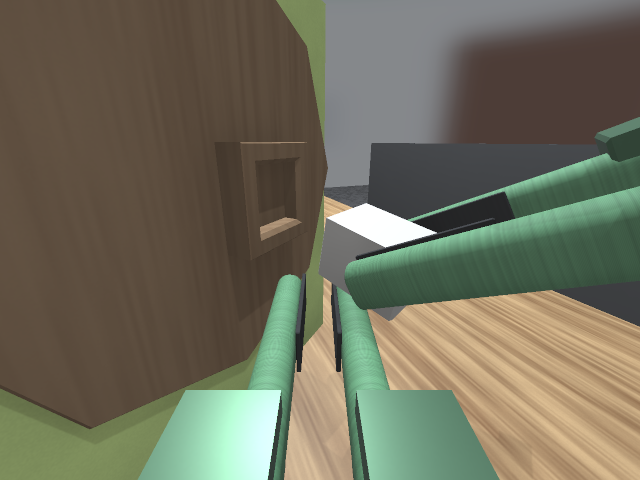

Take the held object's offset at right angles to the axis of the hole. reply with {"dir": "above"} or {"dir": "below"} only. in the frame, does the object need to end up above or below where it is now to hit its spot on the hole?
{"dir": "above"}

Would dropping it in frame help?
No

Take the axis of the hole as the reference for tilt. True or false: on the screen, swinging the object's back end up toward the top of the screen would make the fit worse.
False

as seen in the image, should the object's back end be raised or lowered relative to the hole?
it should be raised.

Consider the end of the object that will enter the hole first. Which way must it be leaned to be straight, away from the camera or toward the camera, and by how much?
Toward the camera, 9.7°

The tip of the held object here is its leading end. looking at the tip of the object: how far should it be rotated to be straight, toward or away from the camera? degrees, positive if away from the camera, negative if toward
-9.7°

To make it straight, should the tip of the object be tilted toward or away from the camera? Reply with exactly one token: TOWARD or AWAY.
TOWARD

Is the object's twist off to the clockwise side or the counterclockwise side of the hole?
counterclockwise

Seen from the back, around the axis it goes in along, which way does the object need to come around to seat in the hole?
Clockwise

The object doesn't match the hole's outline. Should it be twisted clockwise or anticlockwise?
clockwise

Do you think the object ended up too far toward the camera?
No

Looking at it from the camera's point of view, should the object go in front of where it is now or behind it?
front
